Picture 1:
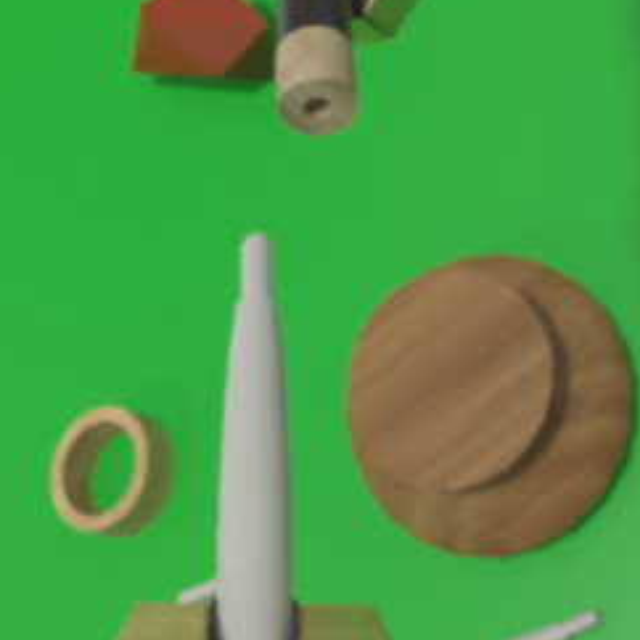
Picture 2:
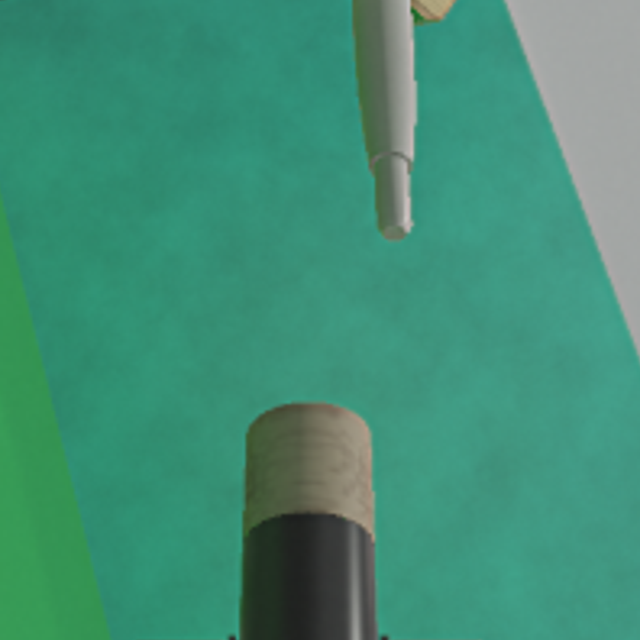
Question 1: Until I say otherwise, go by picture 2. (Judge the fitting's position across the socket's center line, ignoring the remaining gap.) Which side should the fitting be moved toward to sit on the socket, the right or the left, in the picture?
left
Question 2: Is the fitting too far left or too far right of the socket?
right
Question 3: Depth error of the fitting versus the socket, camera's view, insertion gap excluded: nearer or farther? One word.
farther
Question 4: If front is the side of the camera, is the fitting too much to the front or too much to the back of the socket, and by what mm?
Too much to the back, 2.9 mm.
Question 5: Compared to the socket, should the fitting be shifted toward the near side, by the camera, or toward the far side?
Toward the near side, 2.9 mm.
